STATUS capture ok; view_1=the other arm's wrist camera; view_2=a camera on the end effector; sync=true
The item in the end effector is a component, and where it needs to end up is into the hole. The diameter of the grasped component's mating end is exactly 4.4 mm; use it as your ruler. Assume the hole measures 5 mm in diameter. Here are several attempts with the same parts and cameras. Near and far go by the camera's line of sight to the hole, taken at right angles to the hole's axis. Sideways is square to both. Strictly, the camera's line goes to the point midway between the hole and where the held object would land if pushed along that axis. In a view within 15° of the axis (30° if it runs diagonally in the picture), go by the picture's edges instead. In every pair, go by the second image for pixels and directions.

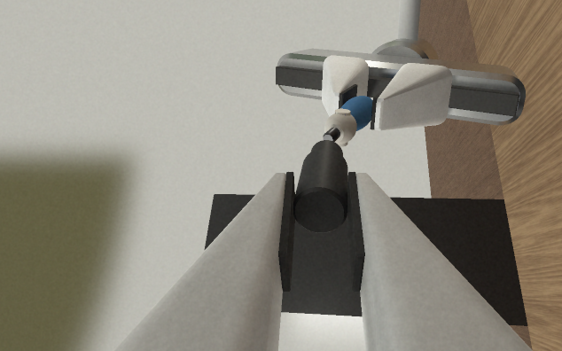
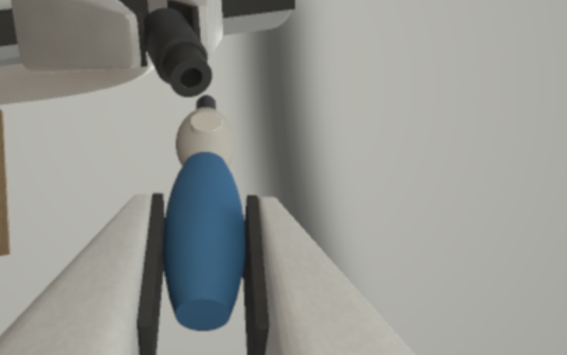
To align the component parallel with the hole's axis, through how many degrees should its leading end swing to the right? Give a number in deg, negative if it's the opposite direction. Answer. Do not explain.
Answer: -18

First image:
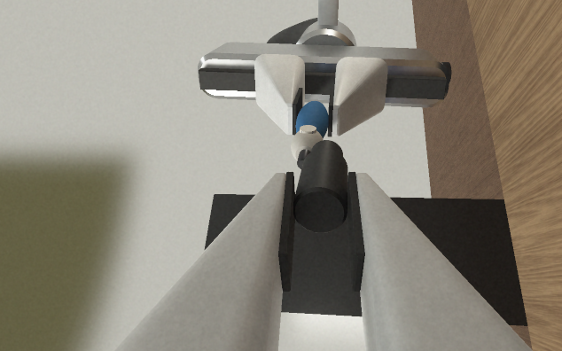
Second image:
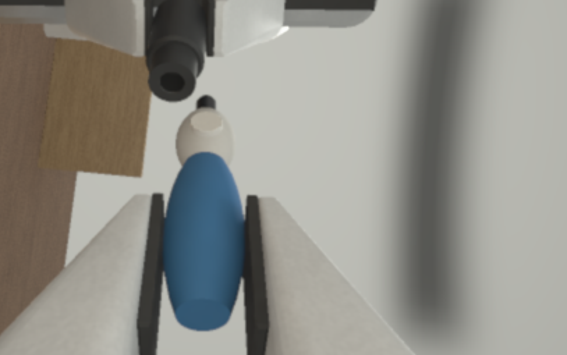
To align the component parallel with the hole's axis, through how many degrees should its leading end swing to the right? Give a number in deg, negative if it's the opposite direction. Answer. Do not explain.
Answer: +1
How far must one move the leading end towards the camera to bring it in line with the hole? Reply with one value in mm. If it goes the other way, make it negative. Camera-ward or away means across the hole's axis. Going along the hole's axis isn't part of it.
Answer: +3.8
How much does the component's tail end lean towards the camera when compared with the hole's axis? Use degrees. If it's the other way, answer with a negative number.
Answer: 0

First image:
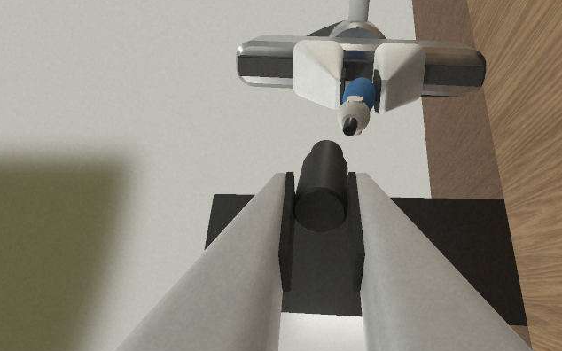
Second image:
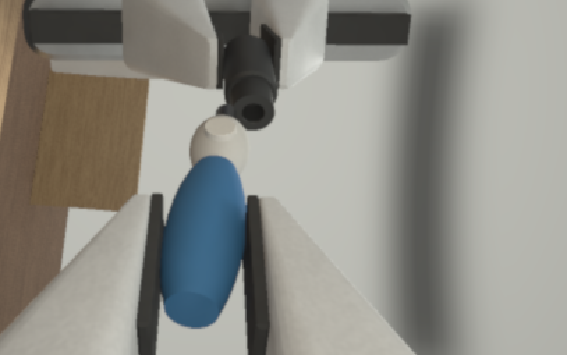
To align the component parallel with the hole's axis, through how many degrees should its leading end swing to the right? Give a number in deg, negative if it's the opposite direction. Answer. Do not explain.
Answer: -7
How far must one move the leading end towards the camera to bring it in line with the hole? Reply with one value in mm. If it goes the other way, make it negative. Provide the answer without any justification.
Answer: -5.9
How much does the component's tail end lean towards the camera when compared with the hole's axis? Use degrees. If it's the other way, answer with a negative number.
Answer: +1

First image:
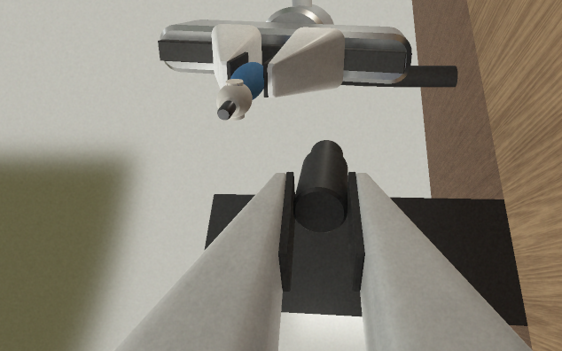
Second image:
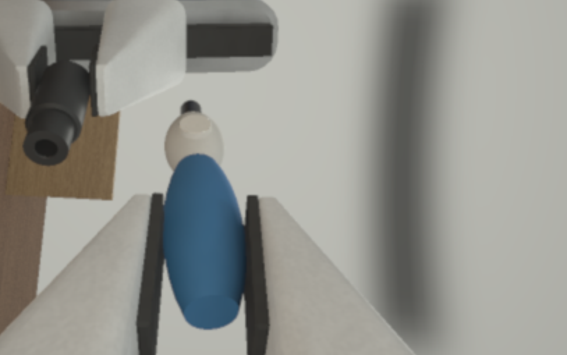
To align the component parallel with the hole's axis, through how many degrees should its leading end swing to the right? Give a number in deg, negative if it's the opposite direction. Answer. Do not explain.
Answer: +3
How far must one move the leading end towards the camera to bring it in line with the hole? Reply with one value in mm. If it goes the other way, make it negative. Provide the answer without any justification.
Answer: -17.2
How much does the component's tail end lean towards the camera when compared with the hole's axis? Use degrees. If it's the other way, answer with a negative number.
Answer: +1

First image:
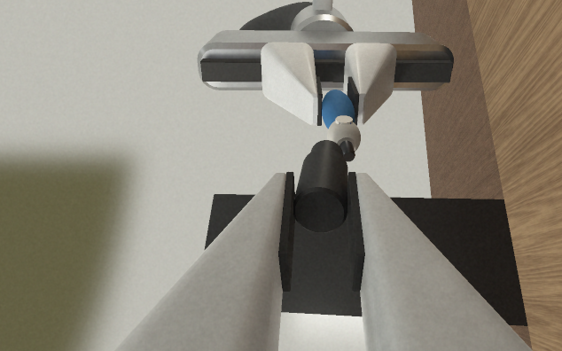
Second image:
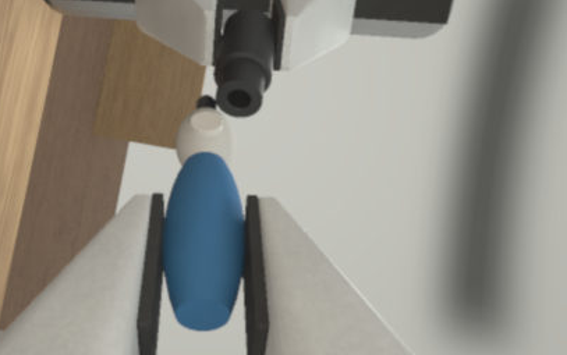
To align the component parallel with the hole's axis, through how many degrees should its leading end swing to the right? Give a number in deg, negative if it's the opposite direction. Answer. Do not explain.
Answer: +7
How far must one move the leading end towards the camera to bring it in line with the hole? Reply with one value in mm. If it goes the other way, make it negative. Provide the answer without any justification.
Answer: +1.6
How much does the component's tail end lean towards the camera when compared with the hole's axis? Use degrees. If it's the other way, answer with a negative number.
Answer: +3
